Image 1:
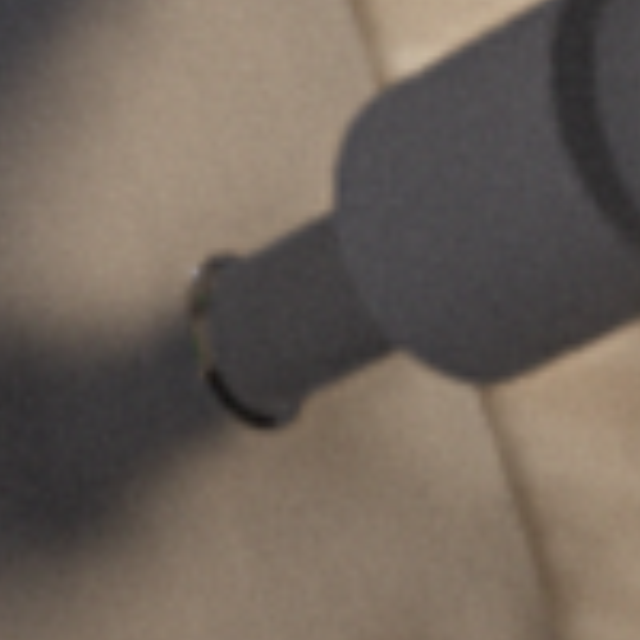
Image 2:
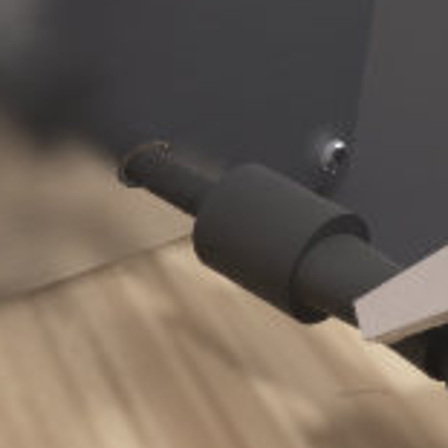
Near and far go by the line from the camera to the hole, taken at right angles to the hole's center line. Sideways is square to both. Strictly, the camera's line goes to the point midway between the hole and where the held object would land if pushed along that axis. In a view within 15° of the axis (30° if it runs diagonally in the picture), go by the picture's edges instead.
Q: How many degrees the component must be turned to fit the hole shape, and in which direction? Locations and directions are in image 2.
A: 8° counterclockwise

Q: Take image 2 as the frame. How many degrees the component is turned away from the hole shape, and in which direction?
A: 8° clockwise
